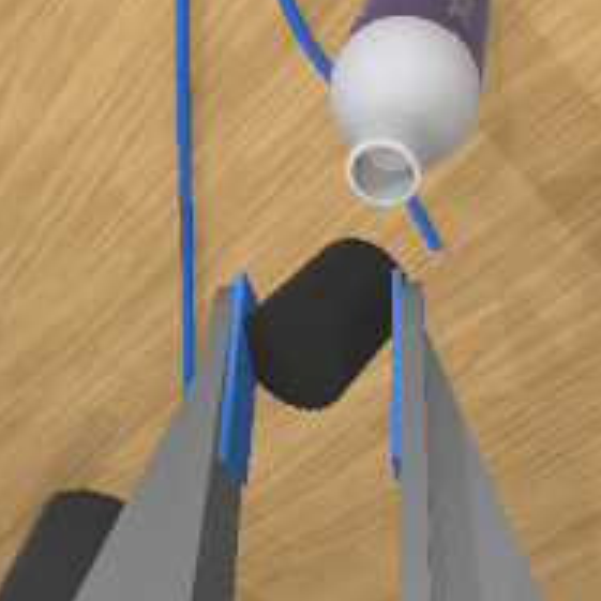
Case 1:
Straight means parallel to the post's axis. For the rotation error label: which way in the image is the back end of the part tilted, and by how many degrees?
Left, 20°

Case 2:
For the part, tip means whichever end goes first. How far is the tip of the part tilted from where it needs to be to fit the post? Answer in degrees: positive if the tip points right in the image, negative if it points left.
+20°

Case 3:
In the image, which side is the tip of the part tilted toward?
Right

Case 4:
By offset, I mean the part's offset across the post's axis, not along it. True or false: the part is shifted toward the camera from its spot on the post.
False

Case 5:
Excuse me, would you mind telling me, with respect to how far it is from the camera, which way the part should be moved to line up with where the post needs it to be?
Nearer the camera

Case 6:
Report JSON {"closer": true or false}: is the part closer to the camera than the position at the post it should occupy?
{"closer": false}
